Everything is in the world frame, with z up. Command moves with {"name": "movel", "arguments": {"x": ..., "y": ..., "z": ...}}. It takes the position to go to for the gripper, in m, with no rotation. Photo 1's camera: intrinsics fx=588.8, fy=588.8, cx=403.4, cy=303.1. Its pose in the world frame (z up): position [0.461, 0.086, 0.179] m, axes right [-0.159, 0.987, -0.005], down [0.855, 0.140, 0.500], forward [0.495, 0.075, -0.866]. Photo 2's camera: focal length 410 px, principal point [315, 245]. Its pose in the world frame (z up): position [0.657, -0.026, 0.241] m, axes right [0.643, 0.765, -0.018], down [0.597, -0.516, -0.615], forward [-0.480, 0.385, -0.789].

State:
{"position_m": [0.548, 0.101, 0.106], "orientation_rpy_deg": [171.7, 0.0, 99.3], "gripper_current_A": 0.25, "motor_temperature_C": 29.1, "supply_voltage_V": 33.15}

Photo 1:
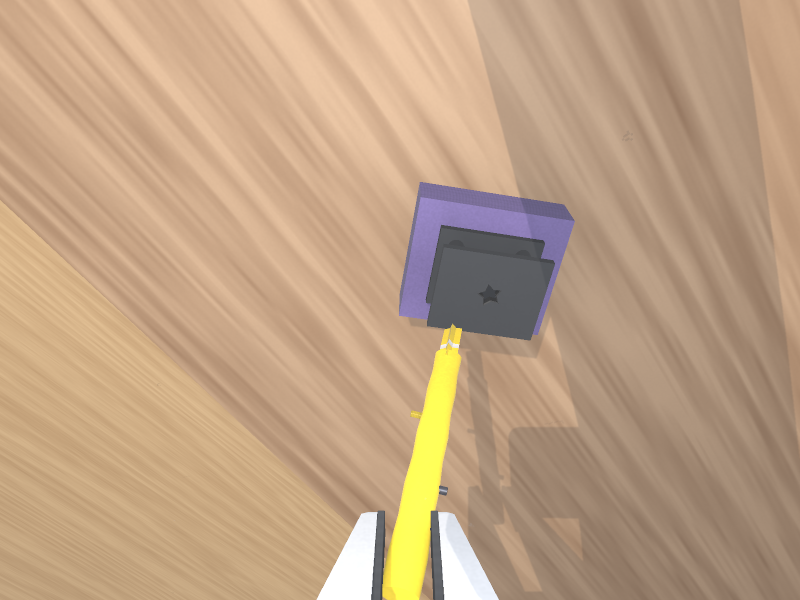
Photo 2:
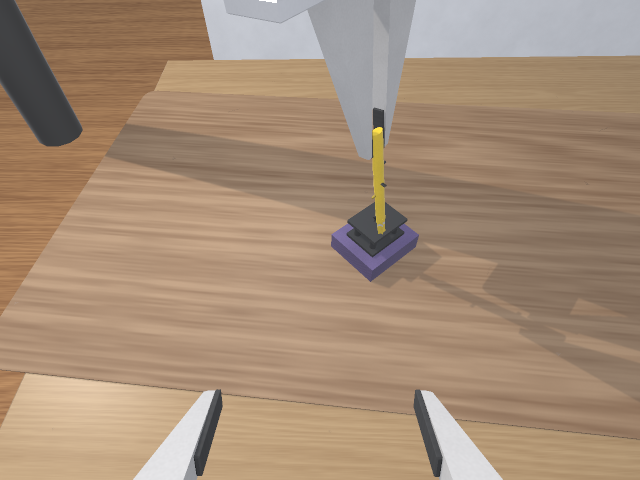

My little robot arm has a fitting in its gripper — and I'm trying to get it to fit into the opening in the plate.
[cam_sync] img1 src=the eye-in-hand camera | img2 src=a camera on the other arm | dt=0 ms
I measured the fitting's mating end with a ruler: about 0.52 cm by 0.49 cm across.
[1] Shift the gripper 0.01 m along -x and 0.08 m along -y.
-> {"name": "movel", "arguments": {"x": 0.538, "y": 0.021, "z": 0.106}}

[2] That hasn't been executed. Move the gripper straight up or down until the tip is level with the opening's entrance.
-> {"name": "movel", "arguments": {"x": 0.548, "y": 0.101, "z": 0.102}}
